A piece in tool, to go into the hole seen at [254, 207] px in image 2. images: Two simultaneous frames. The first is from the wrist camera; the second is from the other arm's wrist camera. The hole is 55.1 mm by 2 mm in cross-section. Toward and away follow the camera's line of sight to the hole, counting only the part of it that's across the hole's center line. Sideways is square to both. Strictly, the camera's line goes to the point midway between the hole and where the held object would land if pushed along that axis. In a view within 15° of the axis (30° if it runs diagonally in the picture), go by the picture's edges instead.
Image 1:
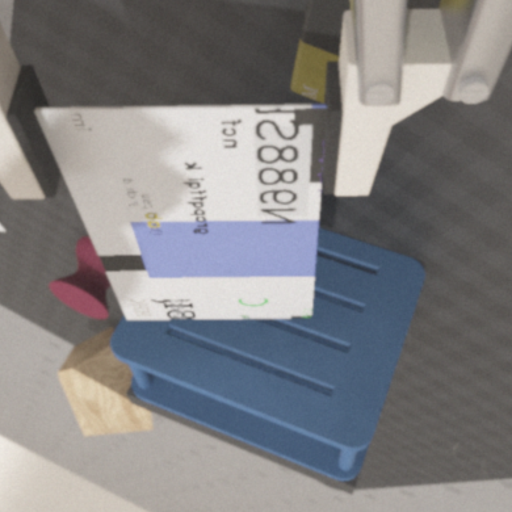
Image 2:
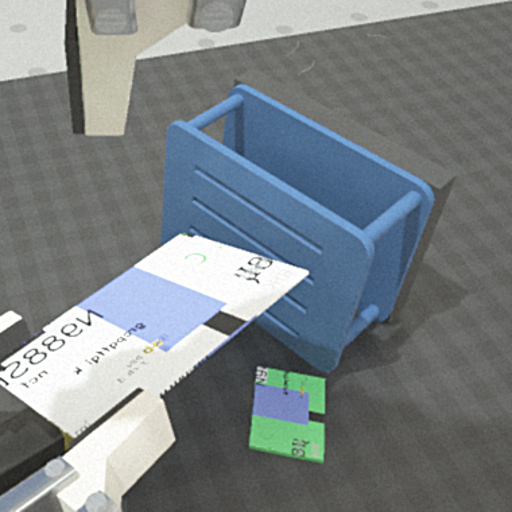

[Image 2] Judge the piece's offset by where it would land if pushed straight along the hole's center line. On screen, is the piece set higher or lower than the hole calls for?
lower

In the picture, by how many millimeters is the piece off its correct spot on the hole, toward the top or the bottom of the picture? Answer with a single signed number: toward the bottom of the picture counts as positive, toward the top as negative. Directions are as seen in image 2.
+9 mm

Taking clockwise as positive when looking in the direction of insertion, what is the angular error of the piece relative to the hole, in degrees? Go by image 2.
-22°

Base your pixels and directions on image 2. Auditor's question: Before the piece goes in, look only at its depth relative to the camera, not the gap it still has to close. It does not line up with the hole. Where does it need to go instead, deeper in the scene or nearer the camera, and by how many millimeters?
Deeper in the scene, 3 mm

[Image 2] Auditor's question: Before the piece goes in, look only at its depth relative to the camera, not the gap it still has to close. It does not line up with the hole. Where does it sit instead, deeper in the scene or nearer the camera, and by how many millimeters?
Nearer the camera, 3 mm

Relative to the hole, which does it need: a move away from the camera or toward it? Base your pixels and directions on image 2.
away
